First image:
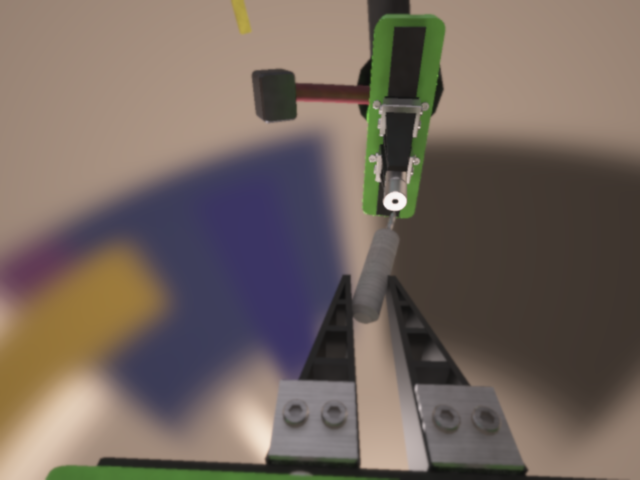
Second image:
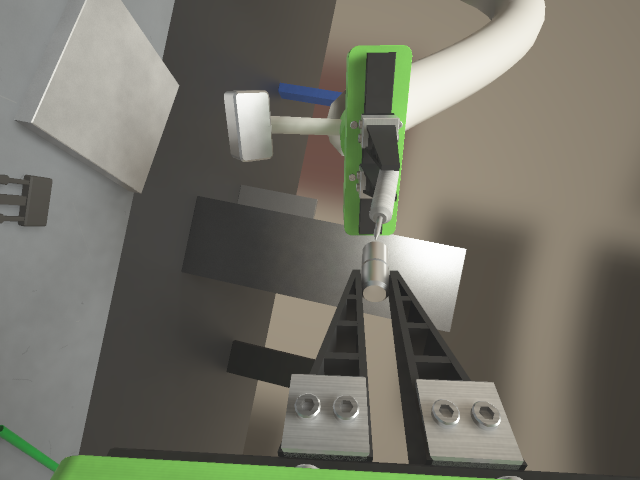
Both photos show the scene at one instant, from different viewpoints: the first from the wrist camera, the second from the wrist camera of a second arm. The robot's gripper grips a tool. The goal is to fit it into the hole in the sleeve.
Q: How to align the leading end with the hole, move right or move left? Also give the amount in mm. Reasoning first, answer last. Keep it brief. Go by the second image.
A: Leading end at (375, 240), hole at (375, 251)
Gap along the axis ≈ 7.2 mm
Pushed straight in, it lands at (375, 251)
Its miss has a component of 0.1 px left
Scale that way ≈ 2.6 px/mm
Offset = 0.1 / 2.6 = 0.0 mm
Final answer: 0.0 mm

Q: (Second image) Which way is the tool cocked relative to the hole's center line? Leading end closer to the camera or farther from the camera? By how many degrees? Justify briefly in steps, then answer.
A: Leading end at (375, 240)
50 mm back along its center line: (388, 173)
If it were straight, that would be at (376, 186)
The difference has a component of 13.2 px closer to the camera
At about 1.79 px/mm, that's 13.2 / 1.79 = 7.4 mm
Its back end leans asin(7.4 / 50) = 9° that way, so its leading end points farther from the camera
Final answer: 9° farther

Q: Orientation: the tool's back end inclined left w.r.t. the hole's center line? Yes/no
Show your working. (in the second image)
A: Leading end at (375, 240)
50 mm back along its center line: (388, 173)
If it were straight, that would be at (376, 186)
The difference has a component of 12.2 px right
At about 1.98 px/mm, that's 12.2 / 1.98 = 6.2 mm
Its back end leans asin(6.2 / 50) = 7° that way, so its leading end points left
Final answer: no

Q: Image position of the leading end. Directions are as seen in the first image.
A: (394, 211)

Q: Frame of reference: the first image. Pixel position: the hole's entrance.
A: (395, 201)

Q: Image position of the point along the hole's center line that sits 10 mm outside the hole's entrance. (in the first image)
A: (394, 214)

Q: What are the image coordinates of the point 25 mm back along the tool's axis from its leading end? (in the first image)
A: (381, 254)

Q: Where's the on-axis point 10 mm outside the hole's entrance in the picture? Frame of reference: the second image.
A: (375, 236)

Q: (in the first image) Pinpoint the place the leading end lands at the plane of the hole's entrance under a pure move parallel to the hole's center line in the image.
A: (394, 201)
